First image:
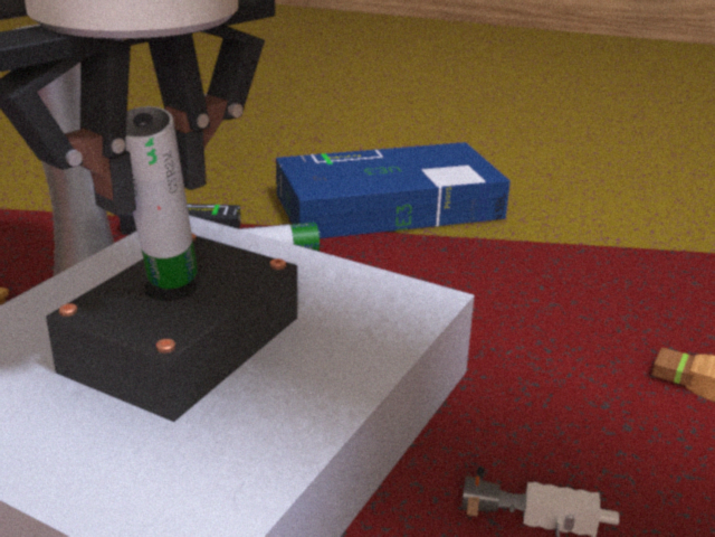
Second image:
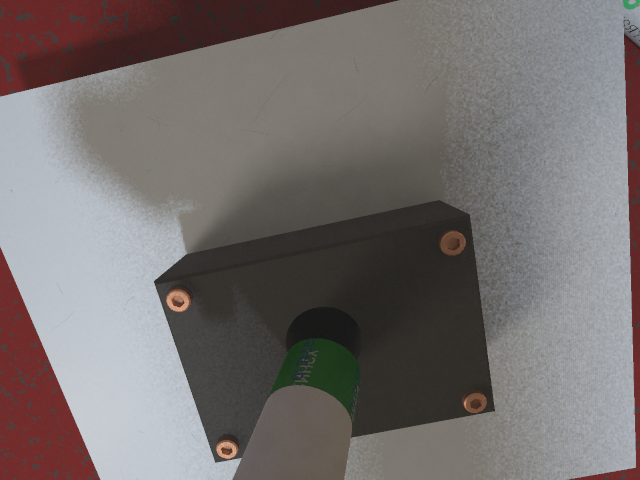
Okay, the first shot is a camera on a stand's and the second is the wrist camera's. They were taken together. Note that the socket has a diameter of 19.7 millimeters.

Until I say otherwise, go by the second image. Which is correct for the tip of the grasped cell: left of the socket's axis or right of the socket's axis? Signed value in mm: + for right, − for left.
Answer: -0.5

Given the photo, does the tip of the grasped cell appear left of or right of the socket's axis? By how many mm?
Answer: 0.5 mm left

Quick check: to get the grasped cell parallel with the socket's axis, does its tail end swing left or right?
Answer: Right

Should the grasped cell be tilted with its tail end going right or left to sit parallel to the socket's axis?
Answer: Right

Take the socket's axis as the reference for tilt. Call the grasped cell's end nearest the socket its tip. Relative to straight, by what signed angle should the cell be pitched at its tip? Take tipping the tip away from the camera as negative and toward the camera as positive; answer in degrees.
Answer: -9°

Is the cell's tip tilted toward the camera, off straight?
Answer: Yes.

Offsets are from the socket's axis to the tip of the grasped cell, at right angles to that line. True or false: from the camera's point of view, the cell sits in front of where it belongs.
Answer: False

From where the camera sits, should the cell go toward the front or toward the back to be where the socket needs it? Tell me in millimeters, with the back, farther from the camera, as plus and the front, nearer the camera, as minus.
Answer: -2.7 mm
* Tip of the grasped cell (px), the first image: (172, 271)
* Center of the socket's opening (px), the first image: (170, 287)
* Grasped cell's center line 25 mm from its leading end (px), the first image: (162, 219)
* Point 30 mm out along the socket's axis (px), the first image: (163, 214)
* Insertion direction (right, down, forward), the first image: [-0.02, 0.88, 0.48]
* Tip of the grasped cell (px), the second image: (322, 369)
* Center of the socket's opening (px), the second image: (324, 342)
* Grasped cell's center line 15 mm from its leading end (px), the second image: (307, 419)
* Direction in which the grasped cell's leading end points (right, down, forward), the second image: [0.21, -0.39, 0.90]
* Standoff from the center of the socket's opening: 7.8 mm
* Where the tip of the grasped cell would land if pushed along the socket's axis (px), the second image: (322, 351)
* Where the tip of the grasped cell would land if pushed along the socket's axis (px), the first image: (174, 290)

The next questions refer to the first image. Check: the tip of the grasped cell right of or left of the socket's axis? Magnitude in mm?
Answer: 1.2 mm right

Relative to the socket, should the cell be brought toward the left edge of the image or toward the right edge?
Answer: It should be brought toward the left edge.

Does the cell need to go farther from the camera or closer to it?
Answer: Farther from the camera, by 2.4 mm.
